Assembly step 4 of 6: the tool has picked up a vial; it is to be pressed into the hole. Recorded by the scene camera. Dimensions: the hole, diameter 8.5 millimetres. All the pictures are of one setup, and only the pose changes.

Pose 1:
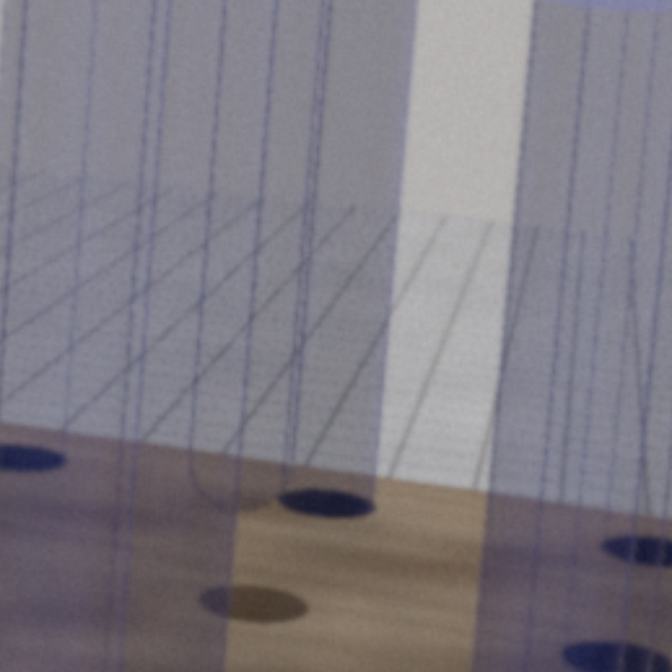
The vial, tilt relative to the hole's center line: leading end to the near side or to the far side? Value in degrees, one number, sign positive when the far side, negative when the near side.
0

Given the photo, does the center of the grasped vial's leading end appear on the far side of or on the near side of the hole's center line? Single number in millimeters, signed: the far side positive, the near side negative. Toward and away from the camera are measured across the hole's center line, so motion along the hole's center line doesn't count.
1

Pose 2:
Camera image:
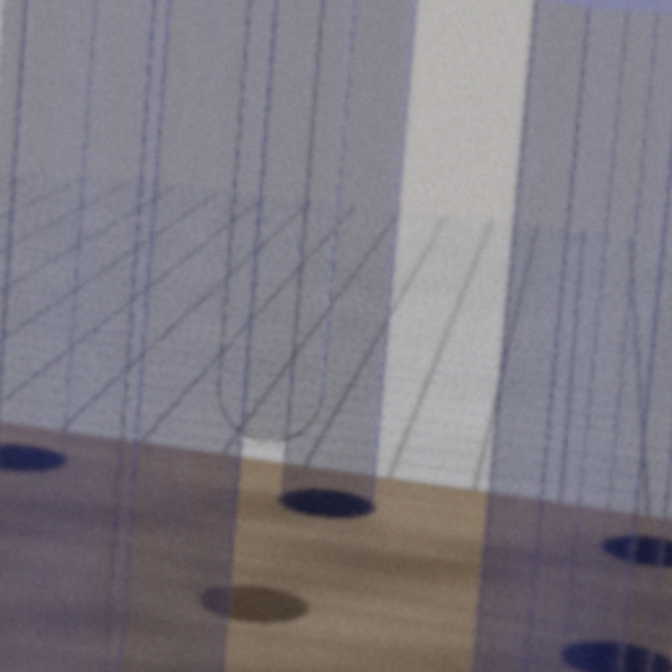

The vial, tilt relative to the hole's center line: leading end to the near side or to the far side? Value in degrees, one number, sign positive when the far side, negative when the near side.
0

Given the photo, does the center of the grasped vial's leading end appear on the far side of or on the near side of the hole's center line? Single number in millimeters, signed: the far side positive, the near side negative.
0

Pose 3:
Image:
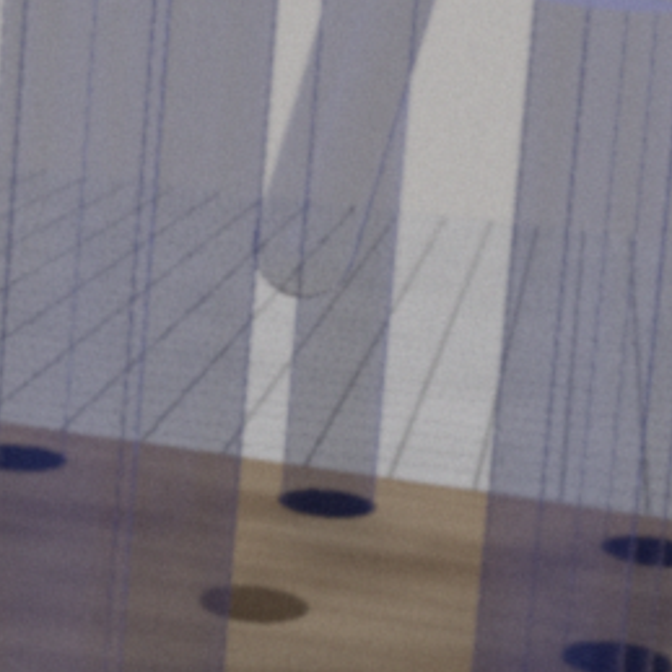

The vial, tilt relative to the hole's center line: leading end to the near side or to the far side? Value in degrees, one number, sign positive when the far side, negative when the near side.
-8

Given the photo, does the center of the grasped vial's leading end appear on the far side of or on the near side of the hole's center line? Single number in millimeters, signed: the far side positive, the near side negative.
5

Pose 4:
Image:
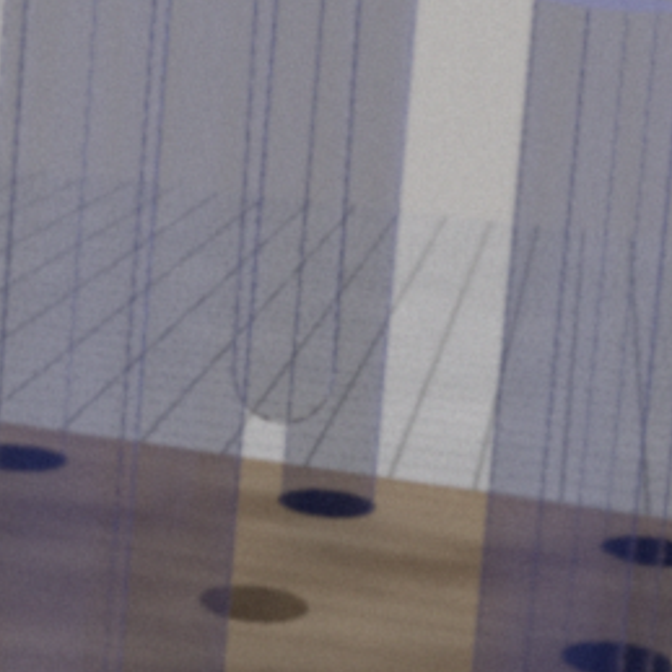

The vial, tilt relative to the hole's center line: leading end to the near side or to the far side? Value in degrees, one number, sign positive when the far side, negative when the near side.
2

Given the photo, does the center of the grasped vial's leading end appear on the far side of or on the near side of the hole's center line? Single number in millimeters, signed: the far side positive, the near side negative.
6

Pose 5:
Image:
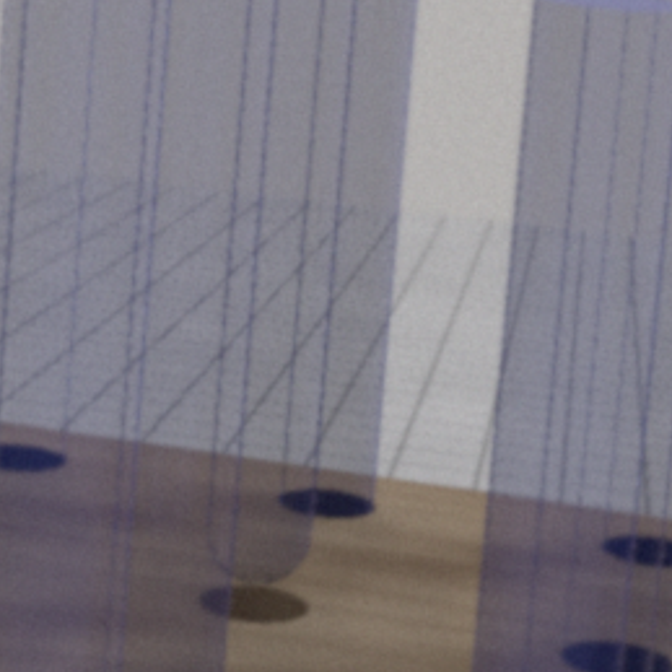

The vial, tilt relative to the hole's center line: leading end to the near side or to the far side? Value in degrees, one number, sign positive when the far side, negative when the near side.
0

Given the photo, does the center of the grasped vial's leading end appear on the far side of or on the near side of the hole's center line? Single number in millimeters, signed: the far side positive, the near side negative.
0

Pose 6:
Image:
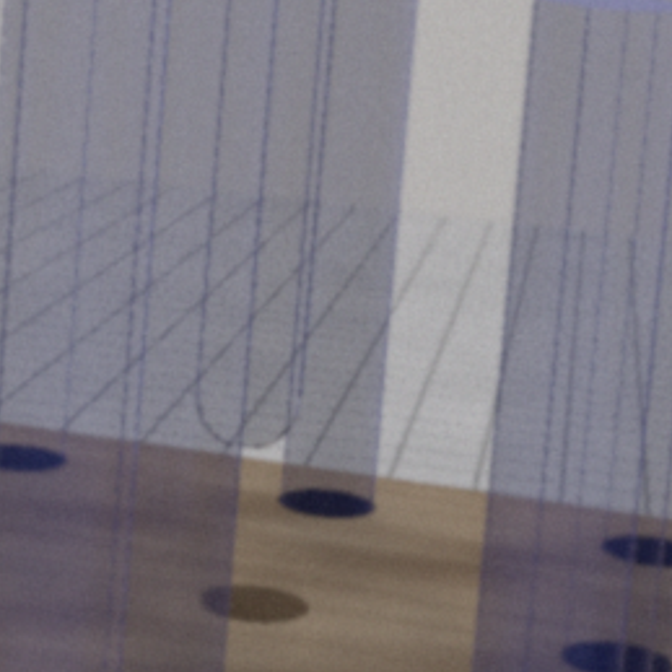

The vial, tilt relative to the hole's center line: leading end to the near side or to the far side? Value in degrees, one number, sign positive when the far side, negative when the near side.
2

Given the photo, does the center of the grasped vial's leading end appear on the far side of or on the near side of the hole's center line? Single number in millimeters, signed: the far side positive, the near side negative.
1

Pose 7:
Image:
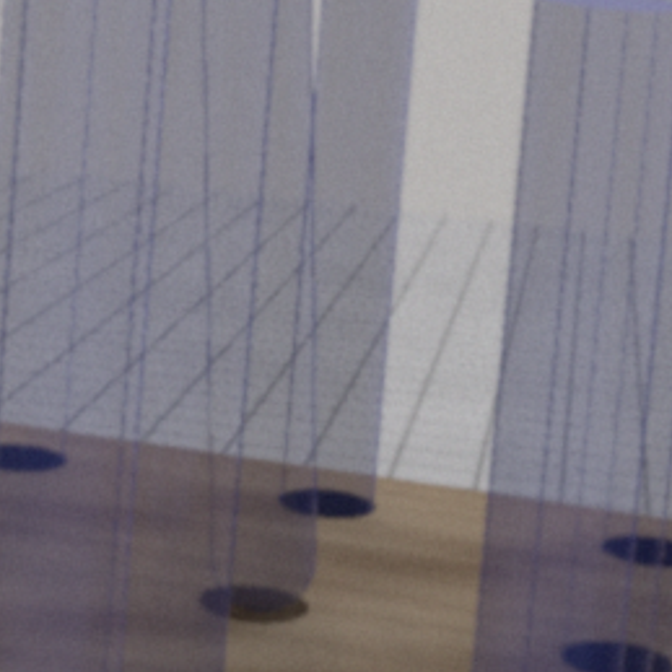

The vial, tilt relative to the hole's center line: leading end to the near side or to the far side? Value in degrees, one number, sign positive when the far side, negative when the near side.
2

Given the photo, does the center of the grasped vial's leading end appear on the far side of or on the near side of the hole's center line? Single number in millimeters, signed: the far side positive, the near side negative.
-1

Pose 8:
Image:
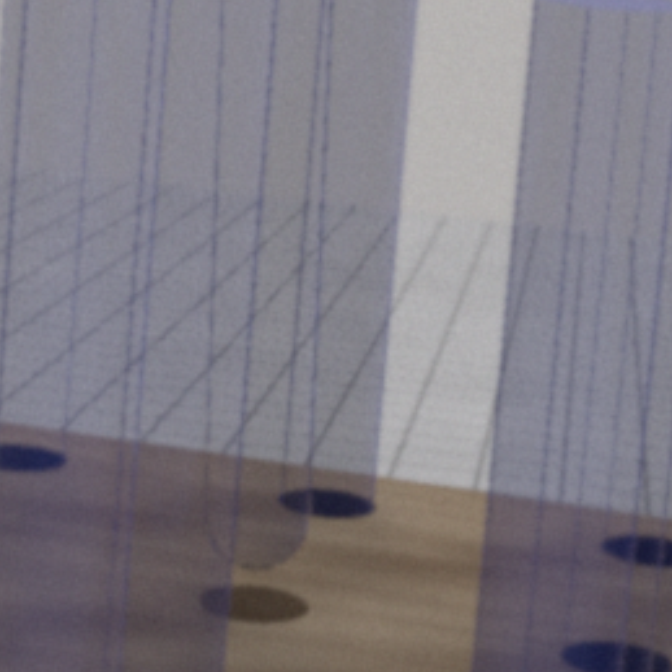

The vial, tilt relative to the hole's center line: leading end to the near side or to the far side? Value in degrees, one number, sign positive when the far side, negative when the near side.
9

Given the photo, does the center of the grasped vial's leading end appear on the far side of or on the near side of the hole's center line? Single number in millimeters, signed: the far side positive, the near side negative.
0
